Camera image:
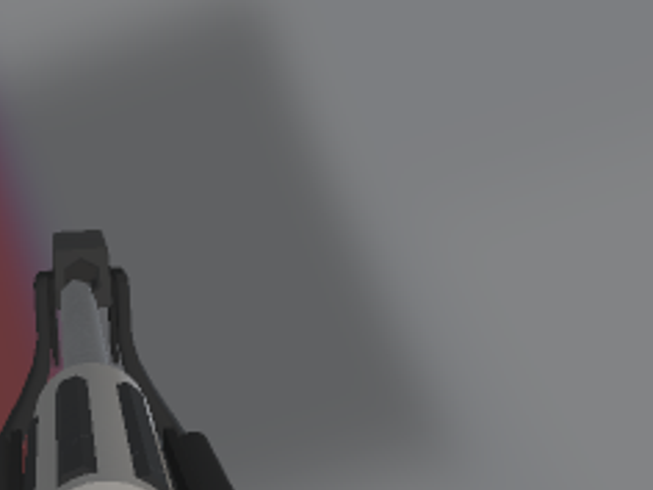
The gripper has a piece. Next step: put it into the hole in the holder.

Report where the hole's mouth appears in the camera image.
(81, 278)
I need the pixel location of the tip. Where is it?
(77, 295)
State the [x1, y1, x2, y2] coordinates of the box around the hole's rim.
[66, 262, 97, 294]
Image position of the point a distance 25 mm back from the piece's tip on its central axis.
(81, 326)
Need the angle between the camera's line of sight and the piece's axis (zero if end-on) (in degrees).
15
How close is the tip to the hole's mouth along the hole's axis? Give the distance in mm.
Unclear from nearly end-on: about 0 to 21 mm. A look from the side would settle it.
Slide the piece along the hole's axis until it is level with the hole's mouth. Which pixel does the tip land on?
(75, 279)
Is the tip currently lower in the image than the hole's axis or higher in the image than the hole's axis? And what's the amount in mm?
0.3 mm lower
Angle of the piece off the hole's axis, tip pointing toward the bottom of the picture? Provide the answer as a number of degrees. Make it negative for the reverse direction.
0
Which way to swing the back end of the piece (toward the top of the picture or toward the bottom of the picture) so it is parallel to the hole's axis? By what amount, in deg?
0 deg
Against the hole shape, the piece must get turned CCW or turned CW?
CW
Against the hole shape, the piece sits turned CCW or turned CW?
CCW
